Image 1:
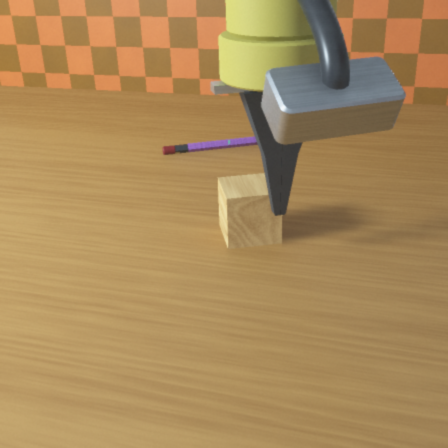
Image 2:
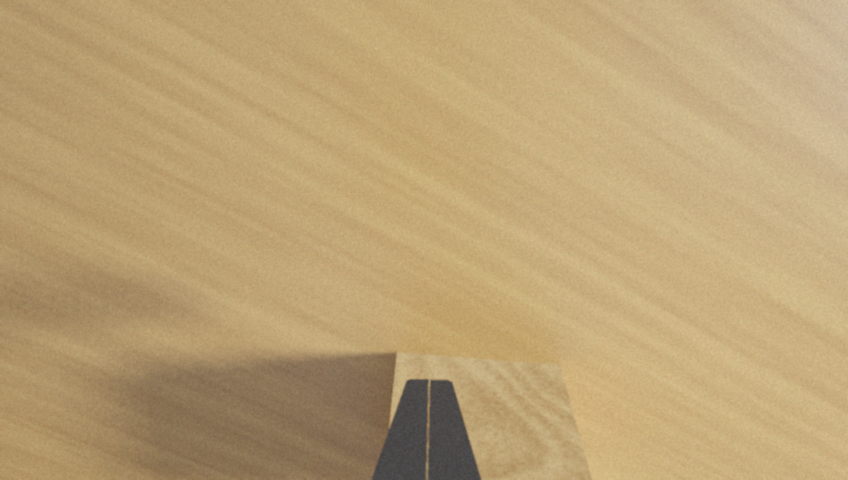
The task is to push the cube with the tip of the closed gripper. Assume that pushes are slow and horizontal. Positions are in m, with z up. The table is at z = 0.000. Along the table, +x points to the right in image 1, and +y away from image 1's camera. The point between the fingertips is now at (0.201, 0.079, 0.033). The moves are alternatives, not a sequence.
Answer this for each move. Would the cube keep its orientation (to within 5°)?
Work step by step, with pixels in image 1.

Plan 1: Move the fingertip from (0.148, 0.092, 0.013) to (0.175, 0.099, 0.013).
Center of mass: (249, 209)
Path: (205, 232) to (241, 227)
Looking along the push, its line passes 0.014 m right of the center of mass.
Pushing on the right turns it counterclockwise.
Answer: No

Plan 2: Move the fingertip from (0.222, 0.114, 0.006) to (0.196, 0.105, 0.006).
Center of mass: (249, 209)
Path: (301, 225) to (268, 231)
Looking along the push, its line passes 0.014 m left of the center of mass.
Pushing on the left turns it clockwise.
Answer: No

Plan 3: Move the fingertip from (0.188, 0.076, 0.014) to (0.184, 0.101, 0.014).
Center of mass: (249, 209)
Path: (260, 240) to (253, 225)
The line of the push goes through the center of mass.
That leaves almost no lever to turn it.
Answer: Yes

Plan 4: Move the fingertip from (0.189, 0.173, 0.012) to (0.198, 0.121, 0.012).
Center of mass: (249, 209)
Path: (255, 188) to (270, 215)
Looking along the push, its line passes 0.017 m left of the center of mass.
Pushing on the left turns it clockwise.
Answer: No

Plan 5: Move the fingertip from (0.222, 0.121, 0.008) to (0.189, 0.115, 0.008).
Center of mass: (249, 209)
Path: (301, 219) to (259, 223)
The line of the push goes through the center of mass.
That leaves almost no lever to turn it.
Answer: Yes

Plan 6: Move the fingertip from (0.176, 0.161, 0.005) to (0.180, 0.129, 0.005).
Center of mass: (249, 209)
Path: (240, 203) to (246, 219)
The line of the push goes through the center of mass.
That leaves almost no lever to turn it.
Answer: Yes

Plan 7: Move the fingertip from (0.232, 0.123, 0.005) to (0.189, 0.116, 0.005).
Center of mass: (249, 209)
Path: (313, 221) to (258, 227)
Looking along the push, its line passes 0.001 m right of the center of mass.
That leaves almost no lever to turn it.
Answer: Yes

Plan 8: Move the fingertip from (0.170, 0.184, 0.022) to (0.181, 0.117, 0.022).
Center of mass: (249, 209)
Path: (233, 174) to (248, 206)
The line of the push goes through the center of mass.
That leaves almost no lever to turn it.
Answer: Yes
